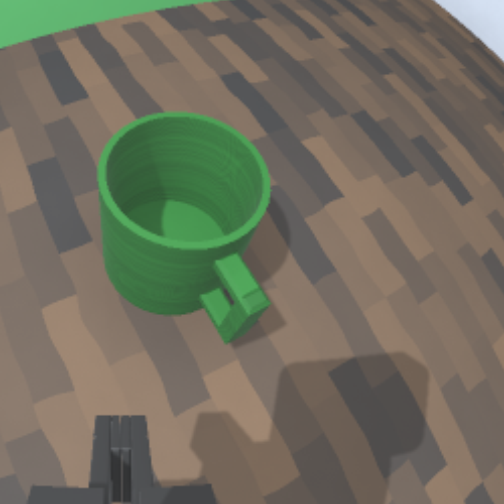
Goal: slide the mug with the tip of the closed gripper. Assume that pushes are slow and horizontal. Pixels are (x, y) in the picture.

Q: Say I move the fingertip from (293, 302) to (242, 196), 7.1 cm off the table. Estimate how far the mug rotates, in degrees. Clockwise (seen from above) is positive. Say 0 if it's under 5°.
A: -24
